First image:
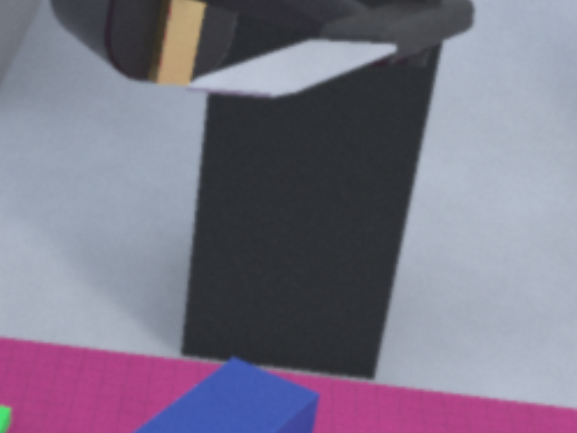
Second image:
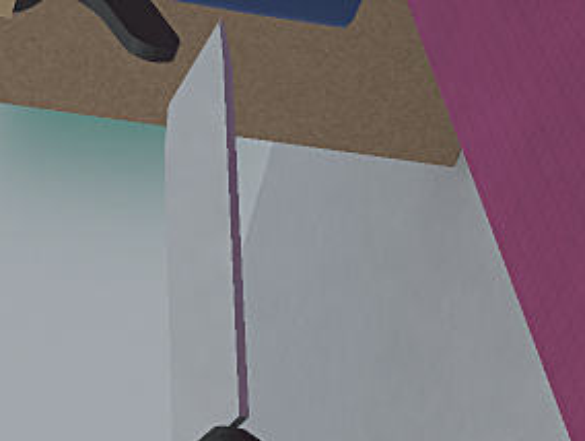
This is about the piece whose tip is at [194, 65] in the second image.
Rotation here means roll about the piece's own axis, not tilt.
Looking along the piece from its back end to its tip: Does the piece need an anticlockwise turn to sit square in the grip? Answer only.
yes
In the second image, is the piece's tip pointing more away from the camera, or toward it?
away
